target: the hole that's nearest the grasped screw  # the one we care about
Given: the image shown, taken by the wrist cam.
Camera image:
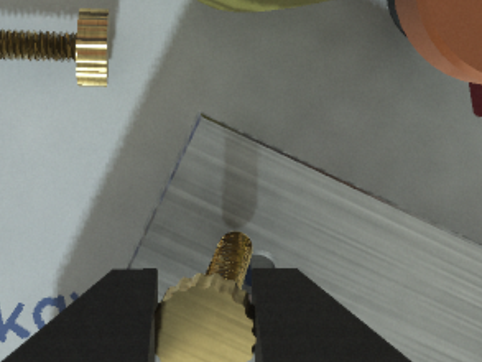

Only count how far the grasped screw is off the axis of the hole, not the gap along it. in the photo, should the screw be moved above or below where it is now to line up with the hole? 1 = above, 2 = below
2

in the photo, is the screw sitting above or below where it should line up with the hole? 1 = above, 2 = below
1

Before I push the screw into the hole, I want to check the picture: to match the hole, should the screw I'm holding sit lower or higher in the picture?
lower

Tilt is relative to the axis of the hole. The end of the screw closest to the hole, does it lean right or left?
It leans right.

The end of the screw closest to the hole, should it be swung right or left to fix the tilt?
It should be swung left.

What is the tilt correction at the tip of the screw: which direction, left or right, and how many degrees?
Left, 11°

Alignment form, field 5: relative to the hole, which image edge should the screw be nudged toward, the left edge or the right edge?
Right edge

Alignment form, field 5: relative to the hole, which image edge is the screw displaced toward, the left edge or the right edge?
Left edge

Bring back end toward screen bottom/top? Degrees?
Toward screen top, 6°
